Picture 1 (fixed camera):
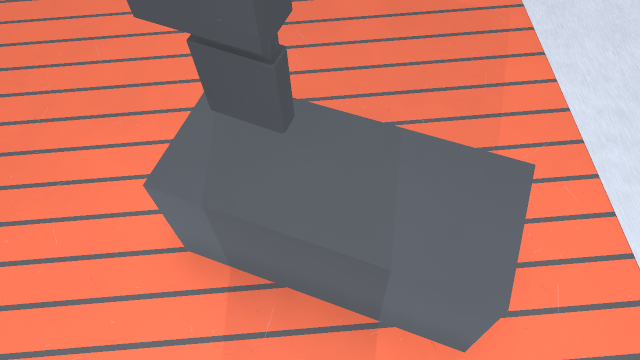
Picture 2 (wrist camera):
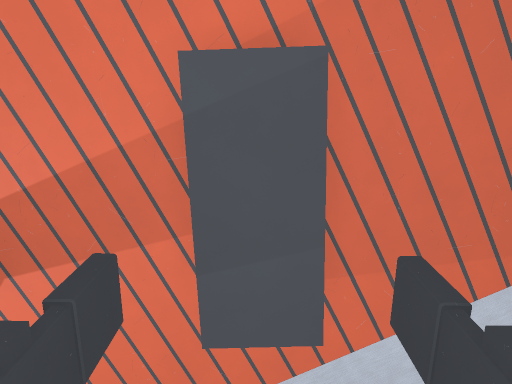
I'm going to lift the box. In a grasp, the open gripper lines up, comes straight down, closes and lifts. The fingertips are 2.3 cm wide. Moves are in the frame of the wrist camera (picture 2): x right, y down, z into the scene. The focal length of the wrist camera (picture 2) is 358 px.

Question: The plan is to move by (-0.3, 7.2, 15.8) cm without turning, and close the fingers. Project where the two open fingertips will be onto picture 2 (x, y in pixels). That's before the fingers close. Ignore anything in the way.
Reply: (195, 326) and (311, 327)

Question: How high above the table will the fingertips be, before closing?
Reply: 5.9 cm

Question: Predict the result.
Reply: A finger hits the box on the way in.

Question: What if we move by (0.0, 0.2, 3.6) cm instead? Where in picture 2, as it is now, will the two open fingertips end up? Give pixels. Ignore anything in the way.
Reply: (152, 271) and (360, 273)

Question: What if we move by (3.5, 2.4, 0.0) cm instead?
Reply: (227, 361) and (500, 364)
